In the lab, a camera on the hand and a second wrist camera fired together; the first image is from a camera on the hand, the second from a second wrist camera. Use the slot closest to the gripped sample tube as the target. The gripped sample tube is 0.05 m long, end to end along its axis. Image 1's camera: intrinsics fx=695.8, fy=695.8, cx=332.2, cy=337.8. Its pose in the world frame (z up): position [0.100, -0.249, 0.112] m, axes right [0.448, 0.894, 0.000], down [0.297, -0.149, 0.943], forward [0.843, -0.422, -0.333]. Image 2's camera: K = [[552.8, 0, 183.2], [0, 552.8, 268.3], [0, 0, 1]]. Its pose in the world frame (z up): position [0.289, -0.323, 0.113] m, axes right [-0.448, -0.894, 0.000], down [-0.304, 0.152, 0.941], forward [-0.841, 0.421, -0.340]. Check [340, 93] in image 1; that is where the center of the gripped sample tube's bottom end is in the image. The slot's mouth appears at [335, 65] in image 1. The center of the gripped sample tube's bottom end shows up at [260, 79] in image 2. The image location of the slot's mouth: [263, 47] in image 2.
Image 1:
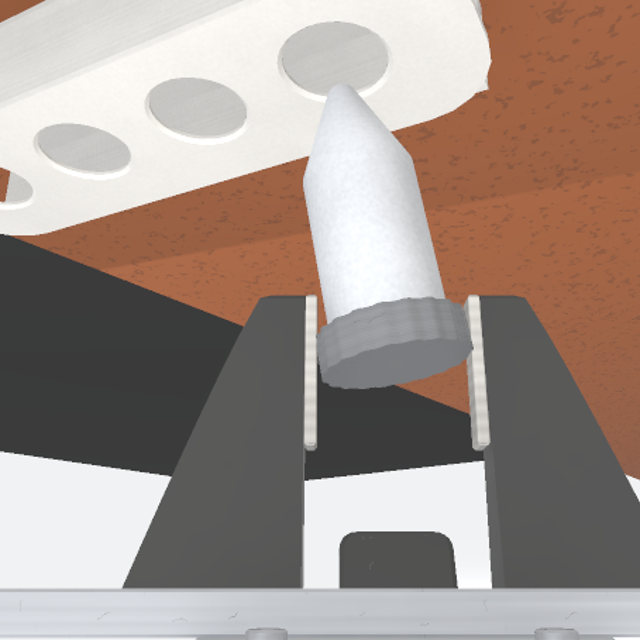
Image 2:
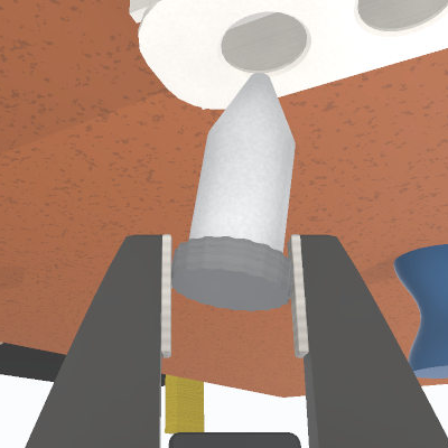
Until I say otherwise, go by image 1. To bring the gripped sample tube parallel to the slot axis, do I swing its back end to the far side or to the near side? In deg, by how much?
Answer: Near side, 1°

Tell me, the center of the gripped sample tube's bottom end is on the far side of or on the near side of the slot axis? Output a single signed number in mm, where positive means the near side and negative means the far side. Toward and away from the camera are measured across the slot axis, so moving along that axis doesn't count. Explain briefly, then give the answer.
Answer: Image 1: leading end at [340, 93], slot at [335, 65]
Image 2: leading end at [260, 79], slot at [263, 47]
Let g be the gap along the axis, d the offset away from image 1's camera, and s the offset to the right in image 1
s ≈ 1.0 mm
In image 1 it looks 4.5 mm out along the axis: 0.76 g + 0.65 d = 4.5
In image 2 it looks 6.6 mm out along the axis: 0.75 g - 0.65 d - 0.11 s = 6.6
Solving: g = 7.4 mm, d = -1.8 mm
So: +1.8
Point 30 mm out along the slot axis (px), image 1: [335, 212]
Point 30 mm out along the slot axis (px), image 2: [270, 164]
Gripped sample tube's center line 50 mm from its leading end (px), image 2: [229, 289]
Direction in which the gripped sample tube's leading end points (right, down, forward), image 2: [0.17, -0.92, 0.34]
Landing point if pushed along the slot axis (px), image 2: [258, 52]
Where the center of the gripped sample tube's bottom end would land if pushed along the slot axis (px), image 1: [340, 58]
